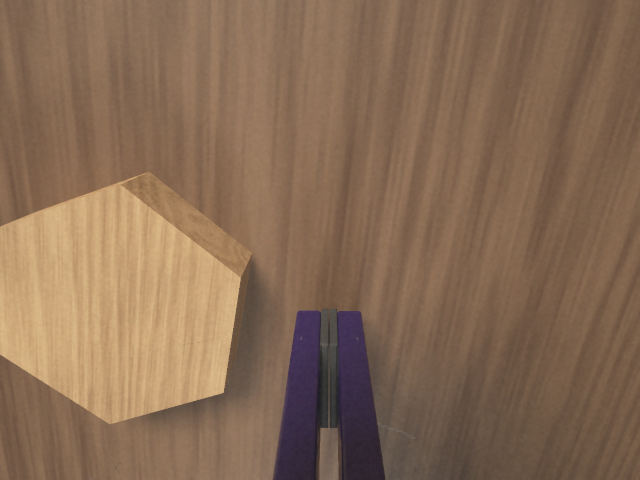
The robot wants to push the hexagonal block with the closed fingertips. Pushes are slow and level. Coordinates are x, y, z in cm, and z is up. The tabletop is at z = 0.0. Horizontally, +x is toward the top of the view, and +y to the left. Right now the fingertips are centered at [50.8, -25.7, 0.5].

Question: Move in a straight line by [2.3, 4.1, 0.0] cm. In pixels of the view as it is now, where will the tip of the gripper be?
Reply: [152, 260]

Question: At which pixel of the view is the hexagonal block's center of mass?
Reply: [128, 301]

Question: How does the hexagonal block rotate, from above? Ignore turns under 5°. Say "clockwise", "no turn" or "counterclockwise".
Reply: counterclockwise
